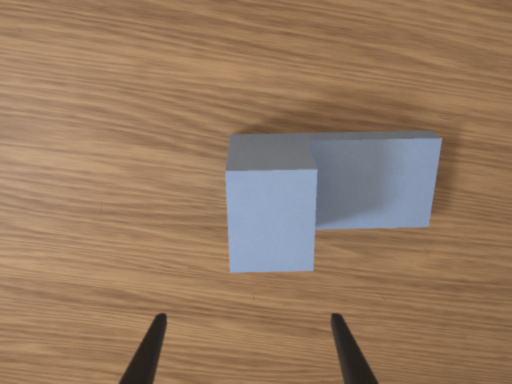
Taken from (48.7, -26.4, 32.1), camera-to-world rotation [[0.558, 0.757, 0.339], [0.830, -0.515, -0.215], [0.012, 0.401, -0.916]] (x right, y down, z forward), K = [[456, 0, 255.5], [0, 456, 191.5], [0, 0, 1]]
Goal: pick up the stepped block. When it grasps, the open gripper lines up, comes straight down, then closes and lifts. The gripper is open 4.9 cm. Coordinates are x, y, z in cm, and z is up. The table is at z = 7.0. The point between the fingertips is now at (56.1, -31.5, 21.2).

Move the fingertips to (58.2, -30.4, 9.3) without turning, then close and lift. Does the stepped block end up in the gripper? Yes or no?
No
